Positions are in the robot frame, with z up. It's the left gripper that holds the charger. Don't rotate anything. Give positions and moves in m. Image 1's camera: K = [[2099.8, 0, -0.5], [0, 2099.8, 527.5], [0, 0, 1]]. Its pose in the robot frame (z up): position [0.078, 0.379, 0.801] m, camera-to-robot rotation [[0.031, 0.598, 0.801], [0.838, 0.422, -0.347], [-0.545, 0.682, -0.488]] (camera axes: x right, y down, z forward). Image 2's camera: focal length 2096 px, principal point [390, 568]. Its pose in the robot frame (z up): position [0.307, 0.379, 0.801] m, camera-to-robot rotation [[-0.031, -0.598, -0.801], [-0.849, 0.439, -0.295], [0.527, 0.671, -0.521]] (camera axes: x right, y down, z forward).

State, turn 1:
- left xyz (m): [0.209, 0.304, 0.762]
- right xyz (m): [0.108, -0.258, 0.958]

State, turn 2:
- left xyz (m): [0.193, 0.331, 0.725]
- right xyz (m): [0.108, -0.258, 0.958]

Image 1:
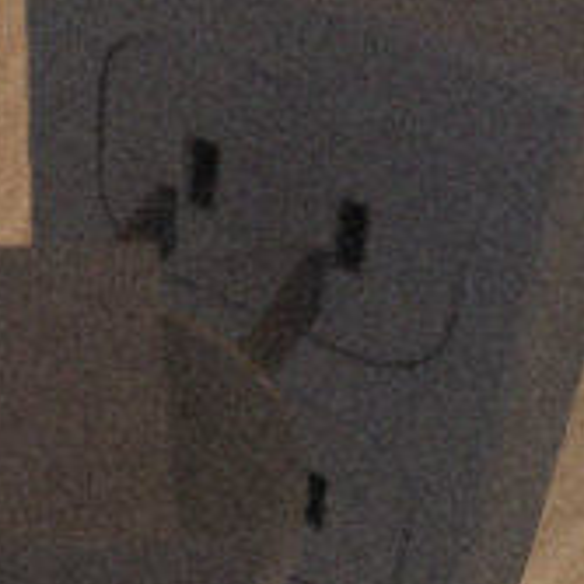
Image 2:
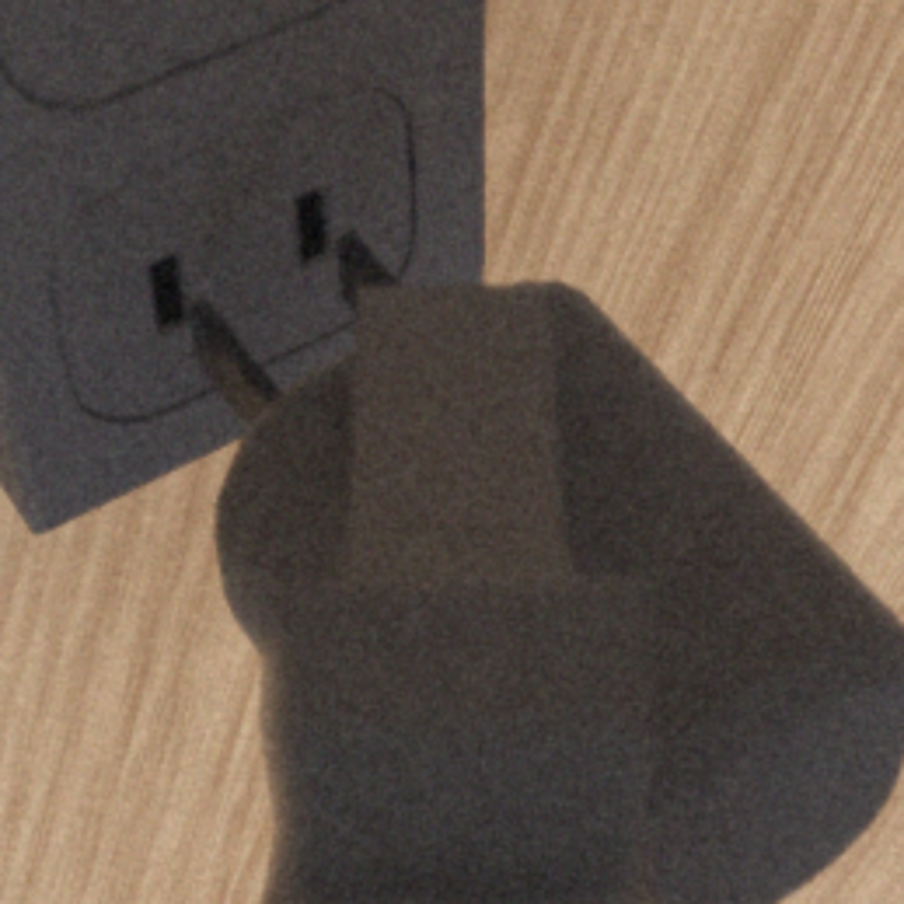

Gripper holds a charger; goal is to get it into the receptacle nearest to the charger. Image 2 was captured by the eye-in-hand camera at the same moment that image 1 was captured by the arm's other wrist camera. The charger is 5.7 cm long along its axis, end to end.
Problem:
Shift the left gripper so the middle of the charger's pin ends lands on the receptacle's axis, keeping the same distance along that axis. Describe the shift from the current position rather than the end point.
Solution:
[0.000, 0.000, 0.000]
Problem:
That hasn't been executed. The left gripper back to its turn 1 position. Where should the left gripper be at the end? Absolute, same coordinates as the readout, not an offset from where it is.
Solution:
[0.209, 0.304, 0.762]
